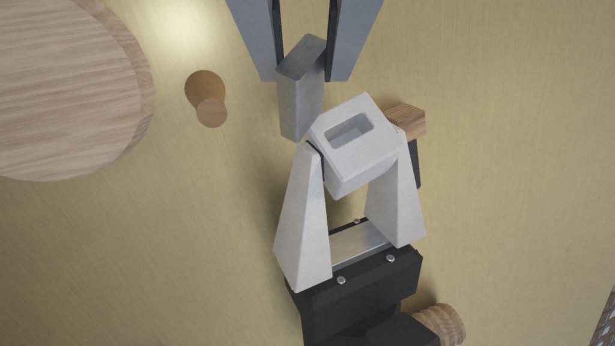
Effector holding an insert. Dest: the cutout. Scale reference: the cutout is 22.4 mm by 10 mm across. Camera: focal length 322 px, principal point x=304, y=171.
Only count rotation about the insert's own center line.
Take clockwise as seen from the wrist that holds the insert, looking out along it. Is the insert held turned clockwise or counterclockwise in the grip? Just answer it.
Clockwise
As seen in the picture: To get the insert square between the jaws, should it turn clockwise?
No
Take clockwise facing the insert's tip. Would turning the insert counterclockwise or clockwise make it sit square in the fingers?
Clockwise
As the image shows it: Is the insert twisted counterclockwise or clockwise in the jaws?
Clockwise
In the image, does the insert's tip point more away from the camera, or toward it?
Away
